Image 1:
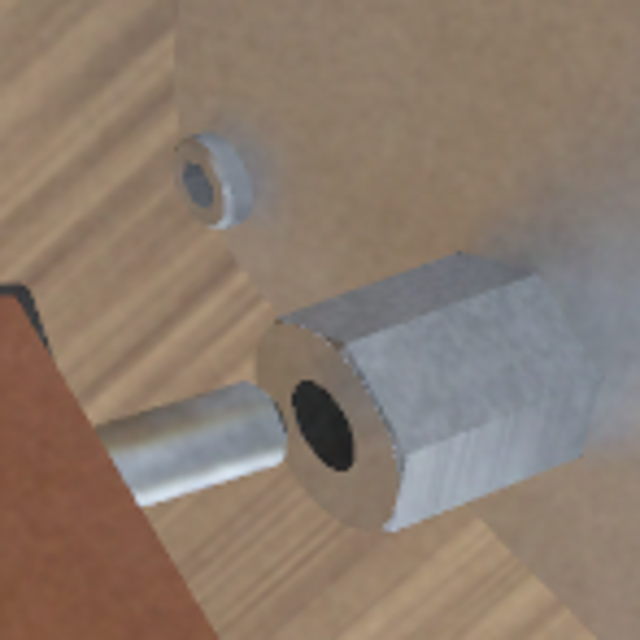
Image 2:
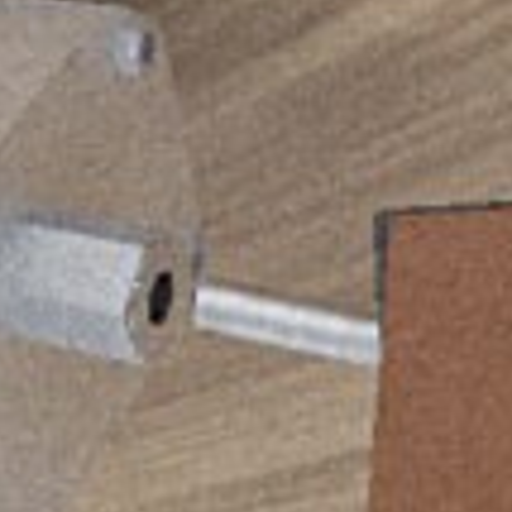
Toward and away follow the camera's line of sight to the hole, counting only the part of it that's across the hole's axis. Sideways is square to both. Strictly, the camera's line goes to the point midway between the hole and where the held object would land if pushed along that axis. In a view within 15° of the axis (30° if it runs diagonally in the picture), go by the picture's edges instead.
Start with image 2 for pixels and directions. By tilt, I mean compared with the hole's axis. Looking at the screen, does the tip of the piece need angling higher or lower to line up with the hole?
Lower
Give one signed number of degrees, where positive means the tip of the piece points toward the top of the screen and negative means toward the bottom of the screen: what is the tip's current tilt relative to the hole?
2
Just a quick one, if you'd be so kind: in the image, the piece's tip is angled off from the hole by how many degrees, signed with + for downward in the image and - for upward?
-2°
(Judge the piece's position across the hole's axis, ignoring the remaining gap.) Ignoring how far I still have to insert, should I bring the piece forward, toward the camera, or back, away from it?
I should bring it forward.
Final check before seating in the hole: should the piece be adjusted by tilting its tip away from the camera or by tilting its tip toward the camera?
It should be adjusted by tilting its tip 3° away from the camera.
